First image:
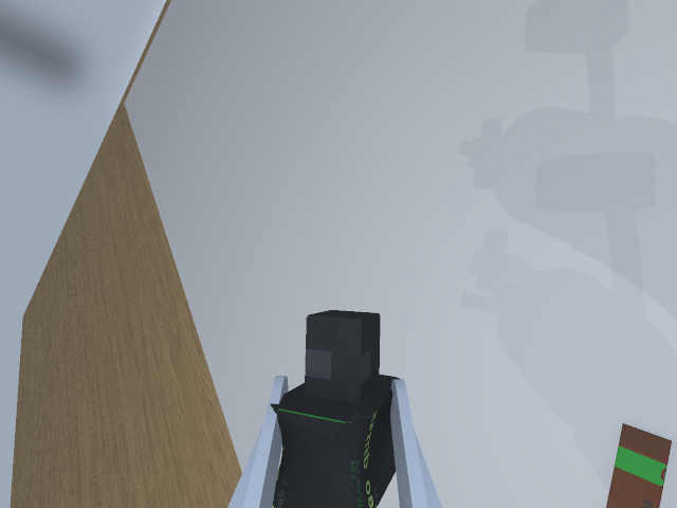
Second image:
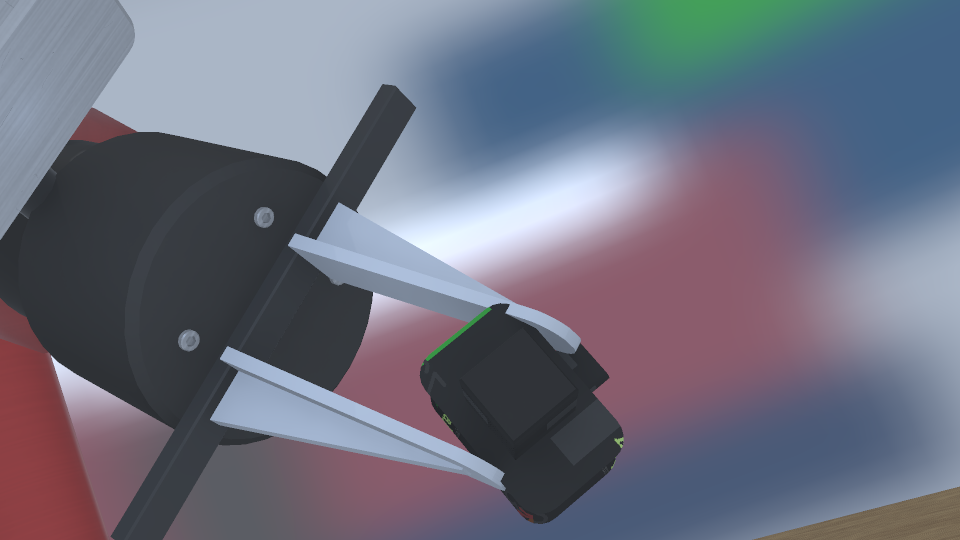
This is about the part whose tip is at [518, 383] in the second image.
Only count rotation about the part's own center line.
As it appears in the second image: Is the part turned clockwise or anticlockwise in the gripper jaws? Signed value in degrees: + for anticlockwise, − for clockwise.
-23
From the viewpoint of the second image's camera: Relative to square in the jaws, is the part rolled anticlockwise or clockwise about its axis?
clockwise
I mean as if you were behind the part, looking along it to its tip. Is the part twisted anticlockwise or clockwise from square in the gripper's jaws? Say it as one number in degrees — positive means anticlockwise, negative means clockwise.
23
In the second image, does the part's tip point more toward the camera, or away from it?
toward
